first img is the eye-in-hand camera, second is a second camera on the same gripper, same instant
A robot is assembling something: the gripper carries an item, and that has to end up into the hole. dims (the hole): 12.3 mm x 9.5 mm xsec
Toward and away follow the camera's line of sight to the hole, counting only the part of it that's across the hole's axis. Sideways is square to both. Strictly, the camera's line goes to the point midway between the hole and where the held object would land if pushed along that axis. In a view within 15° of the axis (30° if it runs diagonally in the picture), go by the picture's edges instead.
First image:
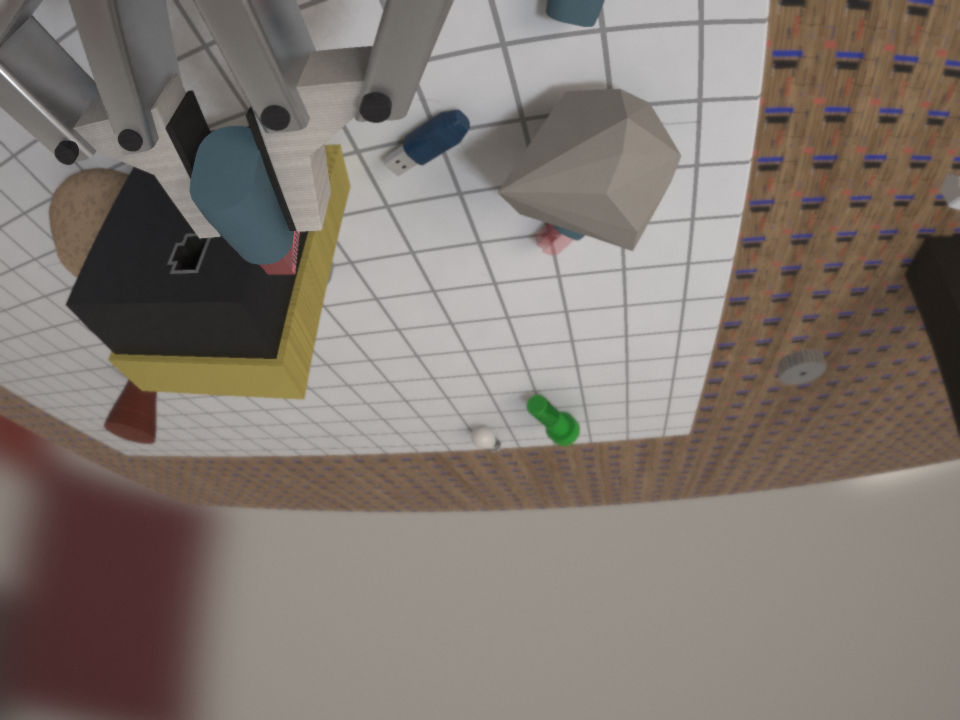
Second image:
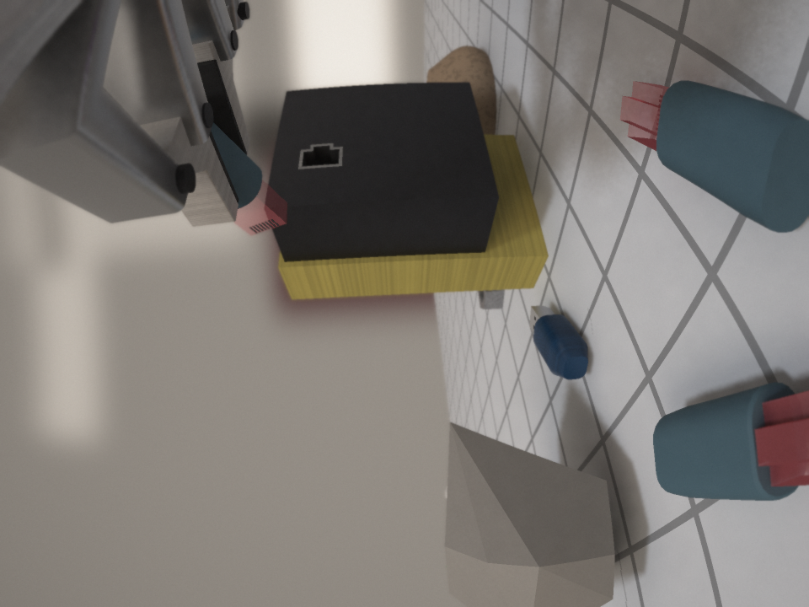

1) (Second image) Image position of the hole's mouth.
[320, 157]

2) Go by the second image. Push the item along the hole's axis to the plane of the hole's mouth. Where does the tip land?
[279, 245]

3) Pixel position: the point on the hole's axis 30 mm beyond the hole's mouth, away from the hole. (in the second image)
[307, 84]

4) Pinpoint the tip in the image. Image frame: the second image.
[269, 219]

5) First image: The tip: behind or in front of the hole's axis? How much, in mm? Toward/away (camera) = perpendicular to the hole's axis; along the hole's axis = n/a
29.9 mm in front

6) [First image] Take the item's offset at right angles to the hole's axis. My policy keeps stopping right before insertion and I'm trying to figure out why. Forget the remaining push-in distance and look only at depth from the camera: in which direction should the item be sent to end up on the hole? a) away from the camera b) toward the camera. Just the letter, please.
a

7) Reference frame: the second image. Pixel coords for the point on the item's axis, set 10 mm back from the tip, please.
[247, 201]

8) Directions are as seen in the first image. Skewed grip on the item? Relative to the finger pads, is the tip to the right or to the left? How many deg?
5.6° left

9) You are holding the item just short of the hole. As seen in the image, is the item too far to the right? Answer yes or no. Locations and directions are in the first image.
Yes

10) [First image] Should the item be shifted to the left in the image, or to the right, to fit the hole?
It should be shifted to the left.

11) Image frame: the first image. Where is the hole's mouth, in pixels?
[191, 252]

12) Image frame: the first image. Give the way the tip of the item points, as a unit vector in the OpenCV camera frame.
[-0.10, 0.14, 0.99]

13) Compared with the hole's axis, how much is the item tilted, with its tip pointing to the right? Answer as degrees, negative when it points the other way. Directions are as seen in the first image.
+7.2

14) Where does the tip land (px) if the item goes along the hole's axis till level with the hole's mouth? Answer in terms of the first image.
[297, 280]

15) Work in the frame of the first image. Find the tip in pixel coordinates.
[284, 251]

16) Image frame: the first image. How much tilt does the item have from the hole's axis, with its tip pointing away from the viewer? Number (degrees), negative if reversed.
+19.5

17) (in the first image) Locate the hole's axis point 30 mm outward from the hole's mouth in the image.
[145, 176]
